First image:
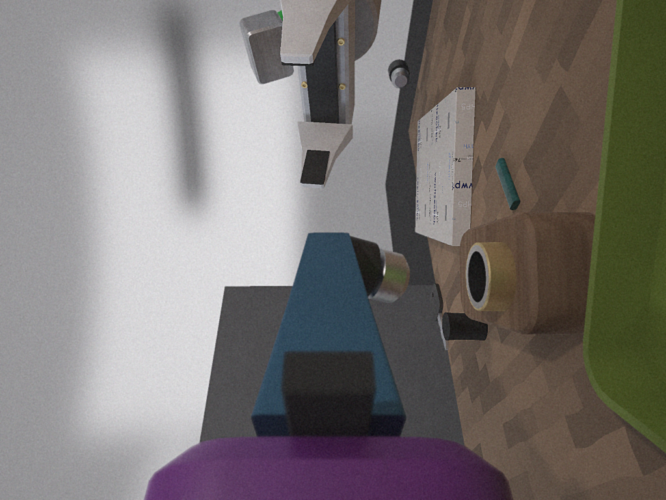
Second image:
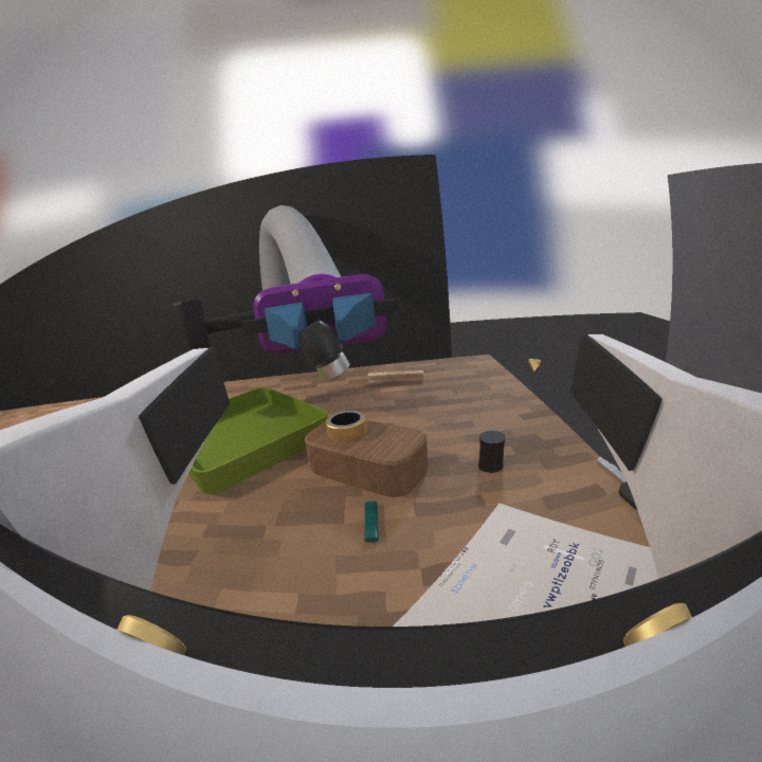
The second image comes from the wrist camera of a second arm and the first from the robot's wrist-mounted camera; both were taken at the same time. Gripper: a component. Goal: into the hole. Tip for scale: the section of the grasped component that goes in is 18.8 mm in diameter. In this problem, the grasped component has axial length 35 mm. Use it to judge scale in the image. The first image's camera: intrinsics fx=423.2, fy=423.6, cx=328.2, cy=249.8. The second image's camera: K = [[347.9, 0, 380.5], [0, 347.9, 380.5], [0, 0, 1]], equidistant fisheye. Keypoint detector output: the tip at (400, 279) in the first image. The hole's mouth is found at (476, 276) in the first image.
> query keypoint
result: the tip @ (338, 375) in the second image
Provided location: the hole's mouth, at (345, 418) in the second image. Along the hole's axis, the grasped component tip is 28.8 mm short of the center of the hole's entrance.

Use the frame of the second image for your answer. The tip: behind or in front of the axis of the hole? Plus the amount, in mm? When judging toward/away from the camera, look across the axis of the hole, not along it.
Behind, 2 mm

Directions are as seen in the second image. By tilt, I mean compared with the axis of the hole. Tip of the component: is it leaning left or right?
Right.

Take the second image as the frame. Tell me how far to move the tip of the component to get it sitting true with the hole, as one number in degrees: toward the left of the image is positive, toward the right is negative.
21°

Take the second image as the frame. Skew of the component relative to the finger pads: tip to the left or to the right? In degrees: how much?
Right, 21 degrees

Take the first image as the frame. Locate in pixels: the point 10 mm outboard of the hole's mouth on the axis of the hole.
(450, 276)

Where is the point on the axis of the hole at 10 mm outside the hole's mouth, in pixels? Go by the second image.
(343, 404)

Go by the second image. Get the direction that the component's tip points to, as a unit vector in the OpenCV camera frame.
[0.45, 0.82, 0.35]

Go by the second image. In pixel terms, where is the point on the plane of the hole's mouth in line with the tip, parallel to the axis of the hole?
(344, 417)

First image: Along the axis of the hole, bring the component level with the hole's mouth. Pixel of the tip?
(477, 279)

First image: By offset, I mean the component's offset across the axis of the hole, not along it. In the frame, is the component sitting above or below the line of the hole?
Below

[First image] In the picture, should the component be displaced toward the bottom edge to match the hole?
No

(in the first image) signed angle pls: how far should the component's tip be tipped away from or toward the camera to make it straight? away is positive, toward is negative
-17°

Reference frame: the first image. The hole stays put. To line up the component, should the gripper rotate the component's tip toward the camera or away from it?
Rotate the tip 17° toward the camera.
